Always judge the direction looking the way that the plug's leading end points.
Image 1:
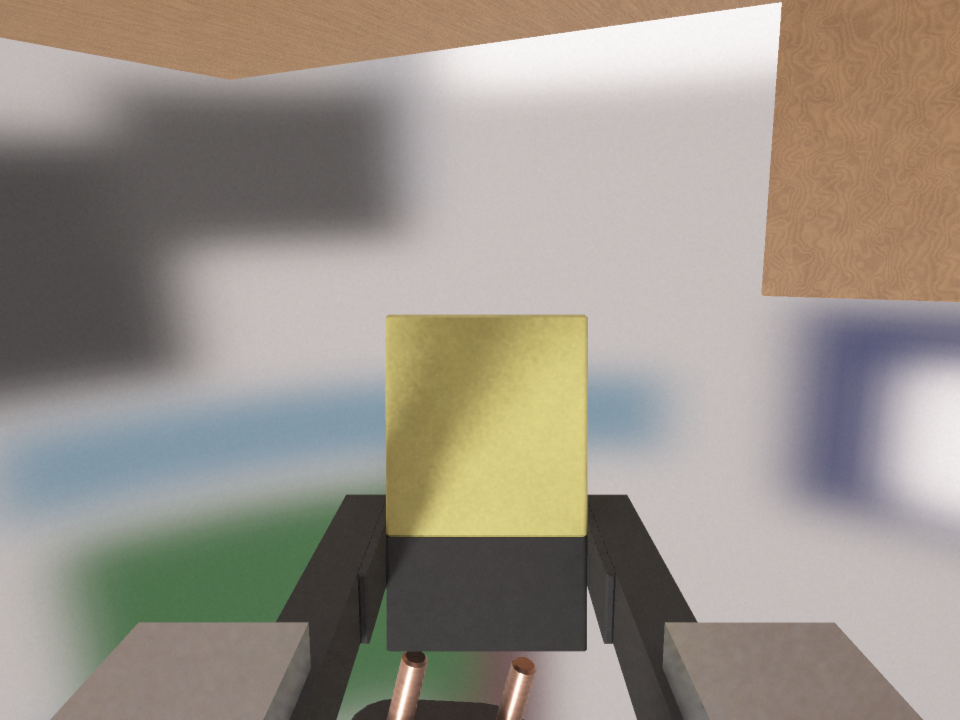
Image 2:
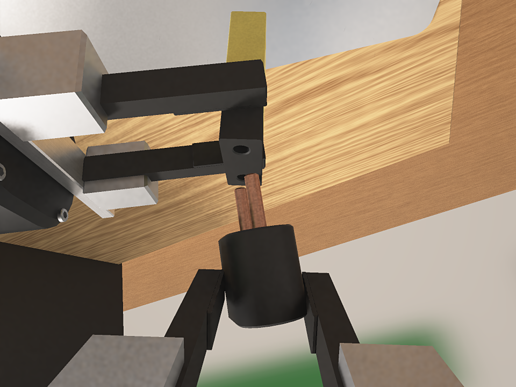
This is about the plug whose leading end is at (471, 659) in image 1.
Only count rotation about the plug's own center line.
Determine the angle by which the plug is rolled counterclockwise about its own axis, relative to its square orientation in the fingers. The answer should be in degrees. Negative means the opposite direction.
-14.2
